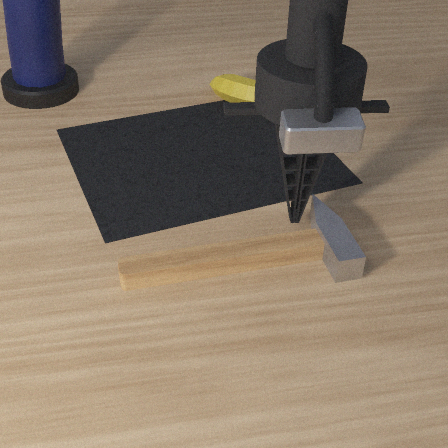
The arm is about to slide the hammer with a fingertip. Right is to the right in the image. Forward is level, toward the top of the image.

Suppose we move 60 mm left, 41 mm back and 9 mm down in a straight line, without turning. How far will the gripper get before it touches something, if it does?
About 40 mm
